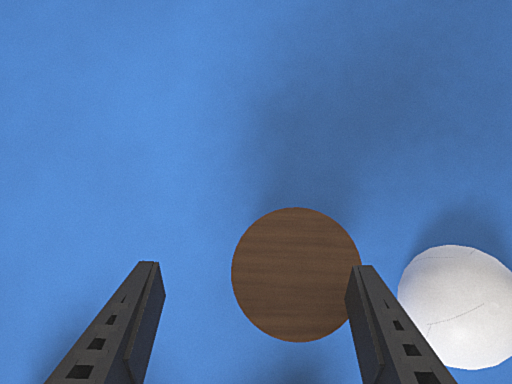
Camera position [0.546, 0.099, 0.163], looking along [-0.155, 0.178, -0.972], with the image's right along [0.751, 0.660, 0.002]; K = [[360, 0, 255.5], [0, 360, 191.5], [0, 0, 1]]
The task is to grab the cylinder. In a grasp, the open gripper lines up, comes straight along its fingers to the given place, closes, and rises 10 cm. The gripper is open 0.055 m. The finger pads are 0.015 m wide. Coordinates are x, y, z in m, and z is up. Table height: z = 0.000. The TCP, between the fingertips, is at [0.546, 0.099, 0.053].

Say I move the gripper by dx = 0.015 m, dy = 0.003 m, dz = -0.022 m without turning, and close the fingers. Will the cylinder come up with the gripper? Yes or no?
Yes

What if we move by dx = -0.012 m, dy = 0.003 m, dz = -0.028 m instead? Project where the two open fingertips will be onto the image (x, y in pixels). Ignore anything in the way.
[165, 251] and [310, 254]

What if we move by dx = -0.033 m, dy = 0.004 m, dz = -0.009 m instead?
[107, 204] and [270, 207]
